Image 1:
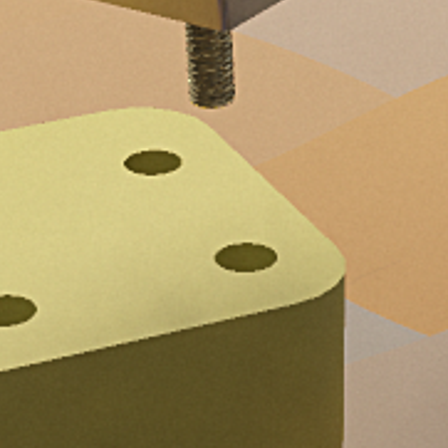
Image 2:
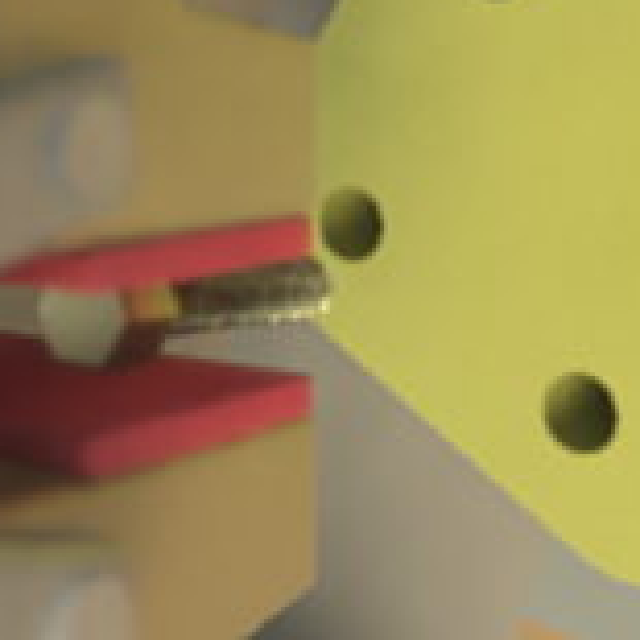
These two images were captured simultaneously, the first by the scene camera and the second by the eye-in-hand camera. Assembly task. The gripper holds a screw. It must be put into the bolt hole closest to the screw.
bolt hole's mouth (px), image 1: (245, 257)
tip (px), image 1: (212, 99)
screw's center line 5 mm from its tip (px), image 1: (209, 44)
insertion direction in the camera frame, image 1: [0.02, 0.86, 0.51]
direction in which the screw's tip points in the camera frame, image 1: [0.06, 0.83, 0.55]
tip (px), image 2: (307, 286)
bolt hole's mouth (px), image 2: (350, 224)
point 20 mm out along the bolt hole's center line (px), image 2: (173, 254)
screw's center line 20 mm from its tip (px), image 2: (101, 309)
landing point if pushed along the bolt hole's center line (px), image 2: (409, 264)
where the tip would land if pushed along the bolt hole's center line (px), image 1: (215, 232)

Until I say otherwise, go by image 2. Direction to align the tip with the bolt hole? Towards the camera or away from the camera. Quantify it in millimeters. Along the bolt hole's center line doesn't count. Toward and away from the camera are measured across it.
away, 4.1 mm

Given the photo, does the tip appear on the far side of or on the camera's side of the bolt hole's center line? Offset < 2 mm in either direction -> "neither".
camera's side

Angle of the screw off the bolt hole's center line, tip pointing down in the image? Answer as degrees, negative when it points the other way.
3
